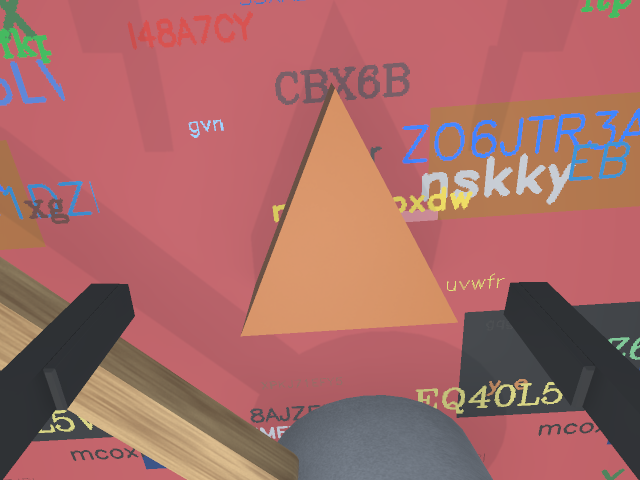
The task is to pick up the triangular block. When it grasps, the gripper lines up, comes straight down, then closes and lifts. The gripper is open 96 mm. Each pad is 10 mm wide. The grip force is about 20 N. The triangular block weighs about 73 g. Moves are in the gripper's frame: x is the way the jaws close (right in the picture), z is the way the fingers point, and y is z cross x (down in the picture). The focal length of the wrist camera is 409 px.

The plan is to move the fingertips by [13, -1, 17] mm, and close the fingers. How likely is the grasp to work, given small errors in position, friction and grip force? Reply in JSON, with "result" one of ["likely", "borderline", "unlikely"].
{"result": "borderline"}
